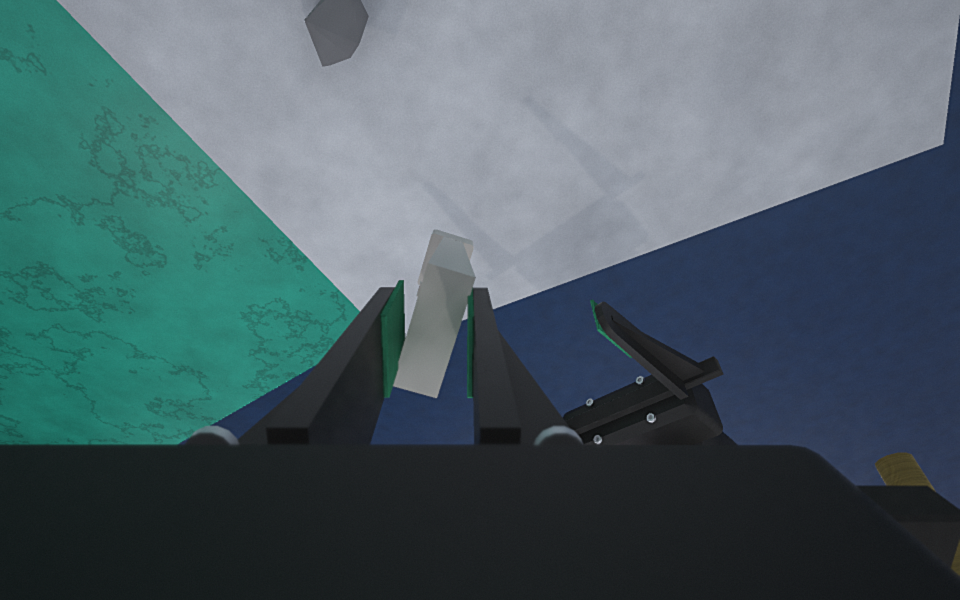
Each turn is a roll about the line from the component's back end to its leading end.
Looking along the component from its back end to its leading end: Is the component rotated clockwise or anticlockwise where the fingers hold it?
clockwise

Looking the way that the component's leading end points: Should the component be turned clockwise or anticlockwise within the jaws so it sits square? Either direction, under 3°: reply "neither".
anticlockwise

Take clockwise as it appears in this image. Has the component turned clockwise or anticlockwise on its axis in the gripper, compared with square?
clockwise

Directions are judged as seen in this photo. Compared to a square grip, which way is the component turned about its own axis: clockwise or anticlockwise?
clockwise
